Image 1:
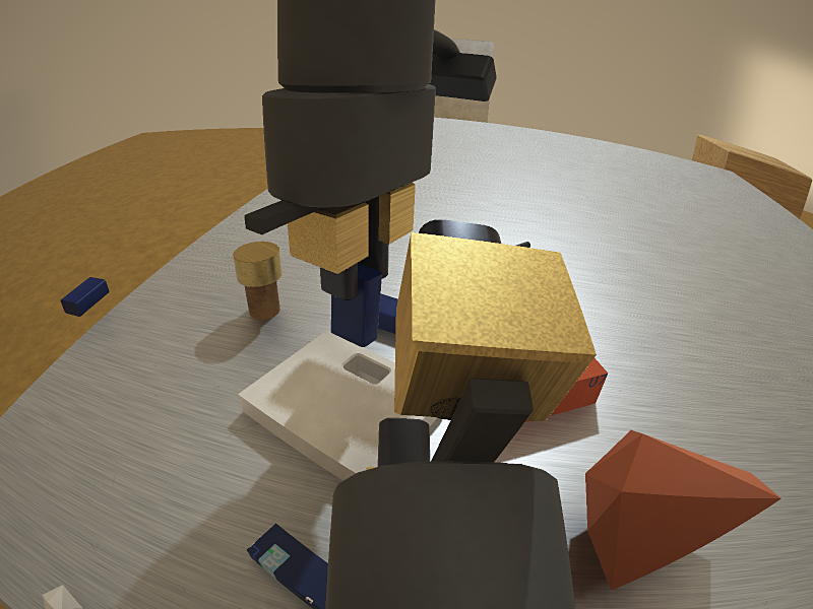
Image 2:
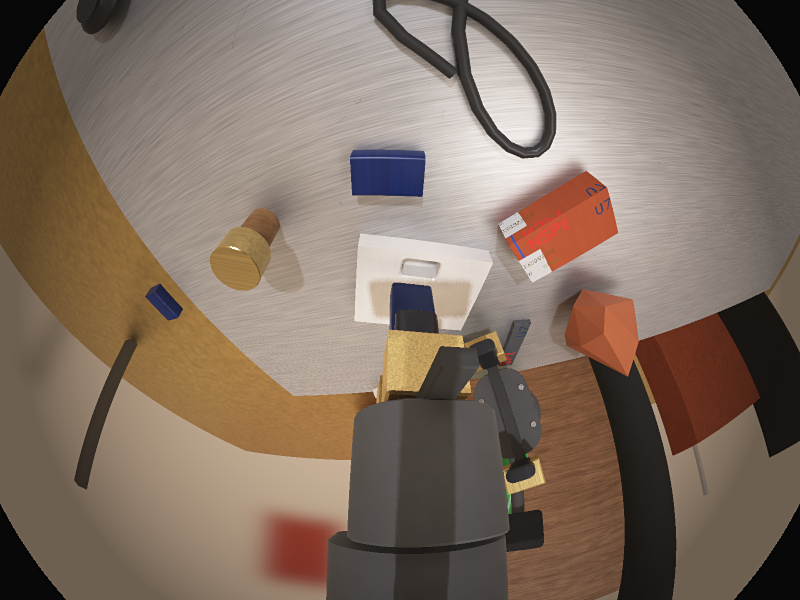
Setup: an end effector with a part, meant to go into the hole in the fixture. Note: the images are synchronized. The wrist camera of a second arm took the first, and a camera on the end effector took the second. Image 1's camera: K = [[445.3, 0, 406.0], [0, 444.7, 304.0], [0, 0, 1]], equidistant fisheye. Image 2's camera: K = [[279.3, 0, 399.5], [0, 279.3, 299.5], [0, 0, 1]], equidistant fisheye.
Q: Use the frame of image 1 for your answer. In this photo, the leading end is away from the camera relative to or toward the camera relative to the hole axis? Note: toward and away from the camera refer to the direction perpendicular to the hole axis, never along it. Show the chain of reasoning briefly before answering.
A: Image 1: leading end at (353, 334), hole at (366, 368)
Image 2: leading end at (410, 292), hole at (420, 269)
Let g be the gap along the axis, d the offset away from image 1's camera, and s the offset to the right in image 1
s ≈ -6.0 mm
In image 1 it looks 17.5 mm out along the axis: 0.75 g + 0.66 d + 0.01 s = 17.5
In image 2 it looks 12.9 mm out along the axis: 0.65 g - 0.69 d - 0.32 s = 12.9
Solving: g = 20.5 mm, d = 3.4 mm
Answer: Away
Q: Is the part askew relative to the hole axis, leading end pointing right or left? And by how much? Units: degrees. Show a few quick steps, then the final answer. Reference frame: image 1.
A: Leading end at (353, 334)
20 mm back along its center line: (355, 301)
If it were straight, that would be at (352, 302)
The difference has a component of 2.5 px right
At about 2.0 px/mm, that's 2.5 / 2.0 = 1.2 mm
Its tail end leans asin(1.2 / 20) = 3° that way, so its leading end points left
Answer: Left, 3 degrees
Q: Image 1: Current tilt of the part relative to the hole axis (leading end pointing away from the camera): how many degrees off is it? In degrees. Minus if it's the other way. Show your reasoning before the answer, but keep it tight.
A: If it were straight, the part would be seen about 53° from end-on
It's seen about 58° from end-on
Its tail end leans 58 - 53 = 5° away from the camera, so its leading end points toward the camera
Answer: -5
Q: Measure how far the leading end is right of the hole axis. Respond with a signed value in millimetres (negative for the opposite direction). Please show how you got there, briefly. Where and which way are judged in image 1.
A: Leading end at (353, 334), hole at (366, 368)
Gap along the axis ≈ 20.5 mm
Pushed straight in, it lands at (355, 364)
Its miss has a component of 11.0 px left
Scale that way ≈ 1.82 px/mm
Offset = 11.0 / 1.82 = 6.0 mm
Answer: -6.0
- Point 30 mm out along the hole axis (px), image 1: (365, 323)
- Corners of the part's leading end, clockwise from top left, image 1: (329, 331), (345, 322), (379, 337), (363, 348)
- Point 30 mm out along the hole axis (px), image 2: (423, 304)
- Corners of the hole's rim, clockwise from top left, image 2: (403, 258), (441, 263), (436, 279), (400, 275)
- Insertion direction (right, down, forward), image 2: [0.00, -0.73, 0.69]
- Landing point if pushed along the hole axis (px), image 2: (409, 270)
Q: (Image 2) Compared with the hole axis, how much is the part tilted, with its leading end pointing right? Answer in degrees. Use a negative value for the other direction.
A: -1
